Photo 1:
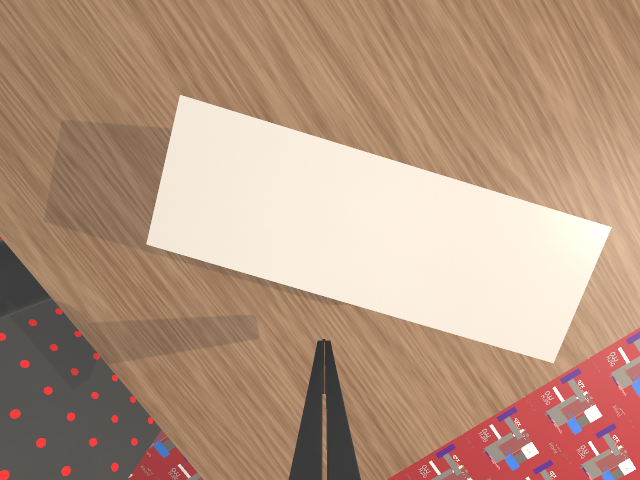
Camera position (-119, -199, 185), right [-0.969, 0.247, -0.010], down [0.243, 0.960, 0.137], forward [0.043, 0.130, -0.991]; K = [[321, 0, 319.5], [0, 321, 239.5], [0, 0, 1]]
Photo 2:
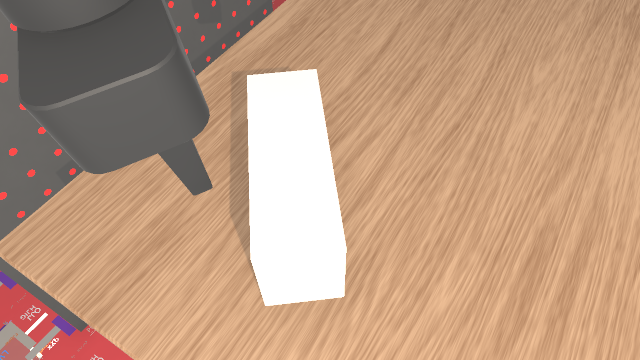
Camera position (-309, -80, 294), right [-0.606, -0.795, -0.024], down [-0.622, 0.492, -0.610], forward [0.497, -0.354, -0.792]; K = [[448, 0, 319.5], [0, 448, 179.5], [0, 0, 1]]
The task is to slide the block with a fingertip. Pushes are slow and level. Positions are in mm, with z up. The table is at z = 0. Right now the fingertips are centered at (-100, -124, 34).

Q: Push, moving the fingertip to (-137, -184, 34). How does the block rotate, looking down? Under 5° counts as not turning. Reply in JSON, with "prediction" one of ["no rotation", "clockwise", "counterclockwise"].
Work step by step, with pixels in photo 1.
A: The push goes from (324, 351) to (367, 218).
In photo 1, it goes mostly up.
The center of mass is at (364, 226).
The push's line passes through the center of mass.
Pushing up, through the center of mass, slides it with almost no turn.
Answer: {"prediction": "no rotation"}

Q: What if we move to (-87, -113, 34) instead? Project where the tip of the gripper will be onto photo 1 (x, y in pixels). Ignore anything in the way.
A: (303, 376)

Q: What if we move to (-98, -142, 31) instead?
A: (310, 317)

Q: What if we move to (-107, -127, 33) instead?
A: (334, 342)
